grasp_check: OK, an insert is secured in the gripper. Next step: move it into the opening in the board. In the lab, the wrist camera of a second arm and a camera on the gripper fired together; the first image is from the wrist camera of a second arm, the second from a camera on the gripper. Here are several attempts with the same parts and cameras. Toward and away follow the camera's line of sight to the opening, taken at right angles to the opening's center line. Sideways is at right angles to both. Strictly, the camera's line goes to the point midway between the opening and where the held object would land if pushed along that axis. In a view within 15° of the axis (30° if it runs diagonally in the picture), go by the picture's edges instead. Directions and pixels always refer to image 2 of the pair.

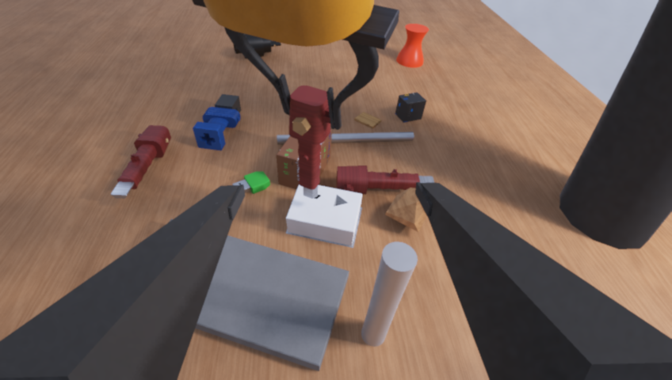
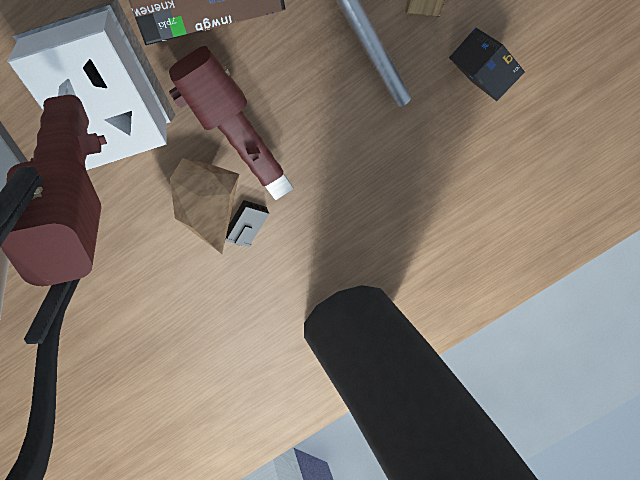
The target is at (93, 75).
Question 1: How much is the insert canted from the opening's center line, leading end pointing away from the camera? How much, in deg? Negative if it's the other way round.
2
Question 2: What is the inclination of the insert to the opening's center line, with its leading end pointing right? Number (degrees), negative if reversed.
-3
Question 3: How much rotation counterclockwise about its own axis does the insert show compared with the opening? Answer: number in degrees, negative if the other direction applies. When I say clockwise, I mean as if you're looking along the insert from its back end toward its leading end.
-11
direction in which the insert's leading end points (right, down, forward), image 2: [-0.29, -0.67, 0.68]

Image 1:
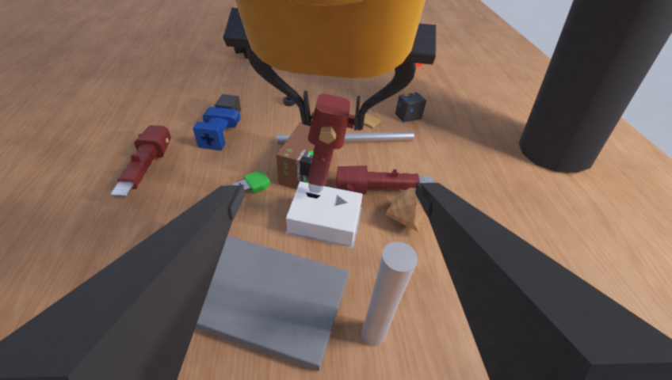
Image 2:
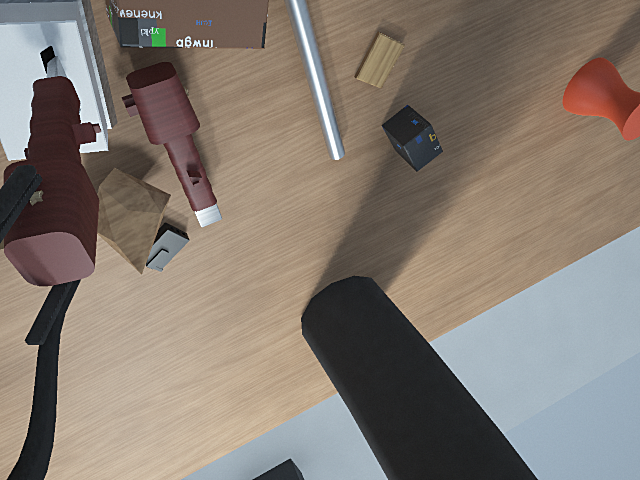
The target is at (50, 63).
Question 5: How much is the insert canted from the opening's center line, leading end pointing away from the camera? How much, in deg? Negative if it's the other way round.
-8
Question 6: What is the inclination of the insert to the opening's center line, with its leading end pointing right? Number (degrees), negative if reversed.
-3
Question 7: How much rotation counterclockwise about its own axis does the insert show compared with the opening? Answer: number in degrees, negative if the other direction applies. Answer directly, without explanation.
6
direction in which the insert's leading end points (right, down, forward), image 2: [-0.29, -0.75, 0.59]

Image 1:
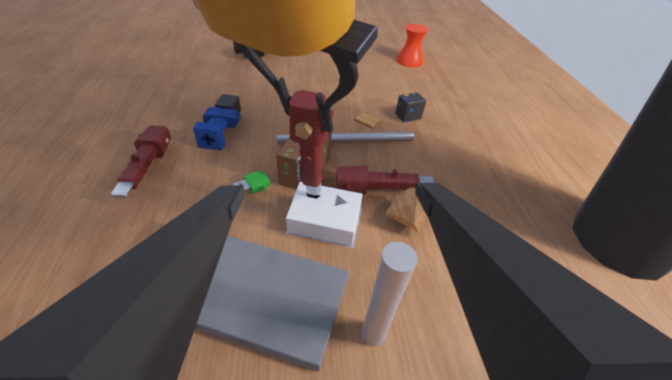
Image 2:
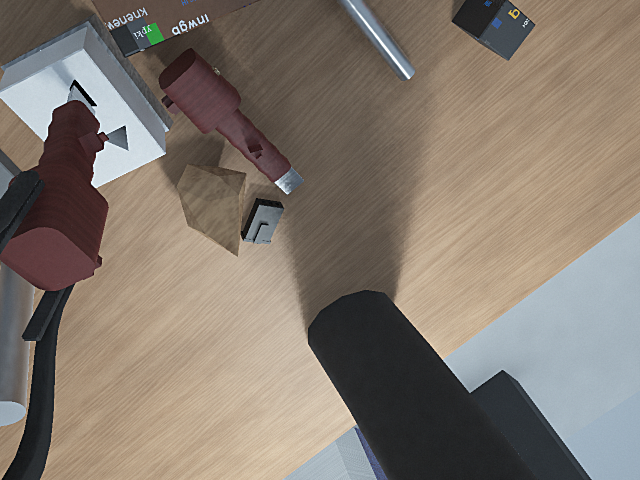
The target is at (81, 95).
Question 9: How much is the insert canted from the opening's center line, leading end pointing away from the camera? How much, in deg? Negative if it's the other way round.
1
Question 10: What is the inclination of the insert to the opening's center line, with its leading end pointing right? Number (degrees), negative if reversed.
0
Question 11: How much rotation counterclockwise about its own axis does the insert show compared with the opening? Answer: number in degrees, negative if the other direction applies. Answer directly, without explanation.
-1
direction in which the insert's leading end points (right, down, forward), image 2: [-0.25, -0.66, 0.71]

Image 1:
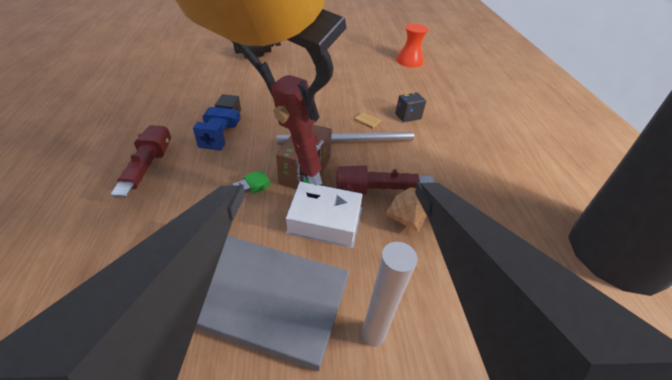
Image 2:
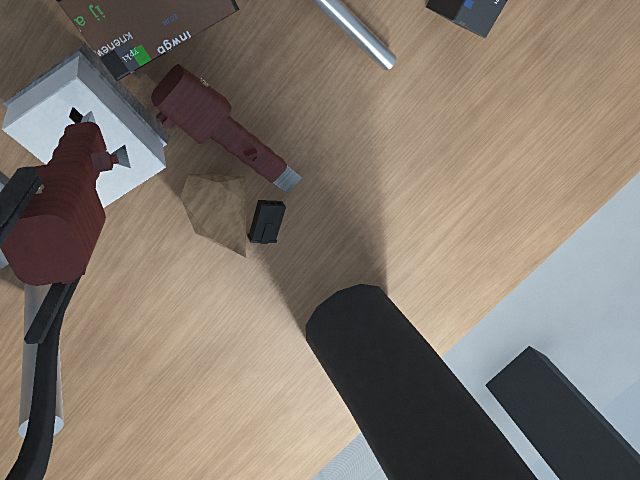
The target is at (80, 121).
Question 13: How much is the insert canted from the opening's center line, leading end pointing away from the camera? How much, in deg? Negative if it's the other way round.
7
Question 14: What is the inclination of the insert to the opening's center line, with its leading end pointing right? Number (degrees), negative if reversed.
7
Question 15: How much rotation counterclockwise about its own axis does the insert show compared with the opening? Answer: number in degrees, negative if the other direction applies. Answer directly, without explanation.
-25
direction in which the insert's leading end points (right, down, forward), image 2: [-0.23, -0.54, 0.81]

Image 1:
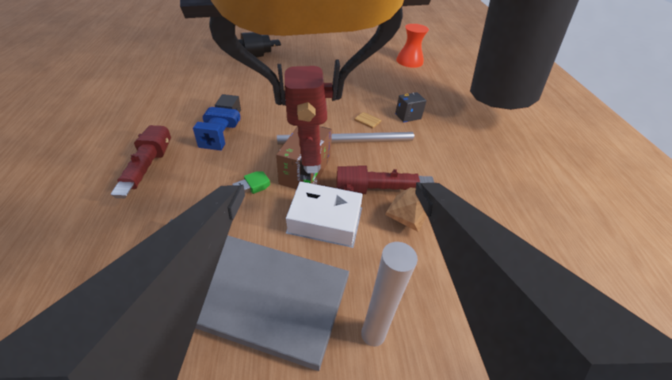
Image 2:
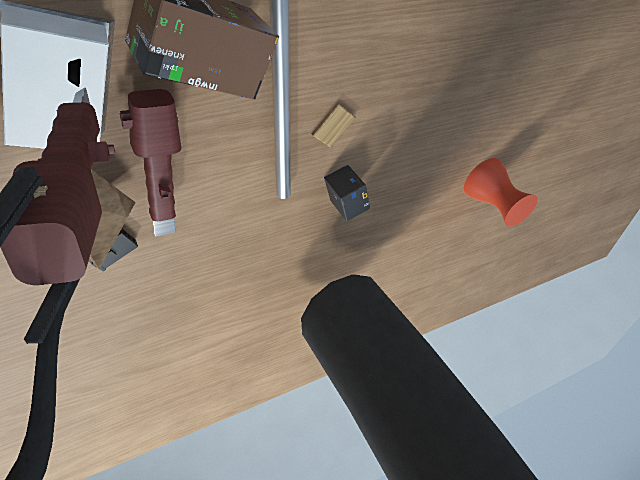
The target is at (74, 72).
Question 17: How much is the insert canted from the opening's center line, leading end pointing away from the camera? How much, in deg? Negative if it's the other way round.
1
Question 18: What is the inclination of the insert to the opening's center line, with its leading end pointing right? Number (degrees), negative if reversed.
8
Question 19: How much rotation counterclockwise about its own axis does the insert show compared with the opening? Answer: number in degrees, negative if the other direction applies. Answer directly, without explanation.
16
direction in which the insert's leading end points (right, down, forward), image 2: [-0.23, -0.64, 0.73]

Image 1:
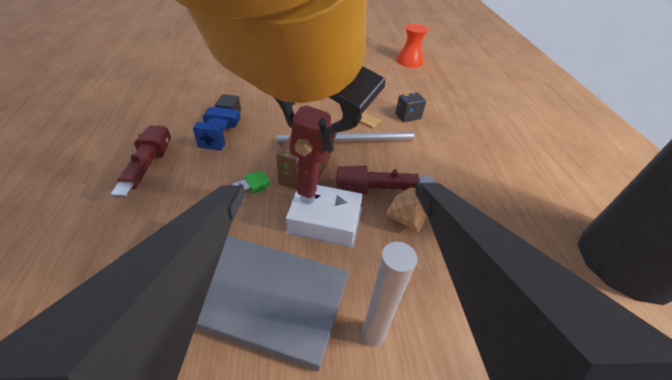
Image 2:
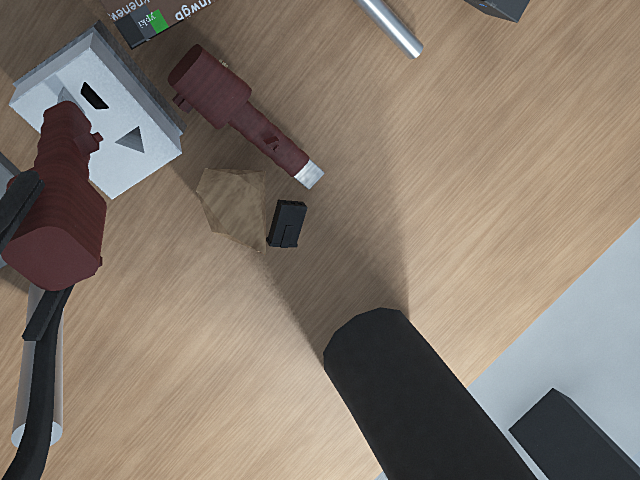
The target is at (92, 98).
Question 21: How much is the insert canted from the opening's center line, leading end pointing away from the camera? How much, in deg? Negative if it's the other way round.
-4
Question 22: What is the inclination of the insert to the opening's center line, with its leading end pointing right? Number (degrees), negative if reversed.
-3
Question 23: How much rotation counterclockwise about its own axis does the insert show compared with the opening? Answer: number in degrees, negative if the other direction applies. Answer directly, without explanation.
-8
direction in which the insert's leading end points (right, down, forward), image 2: [-0.30, -0.66, 0.69]
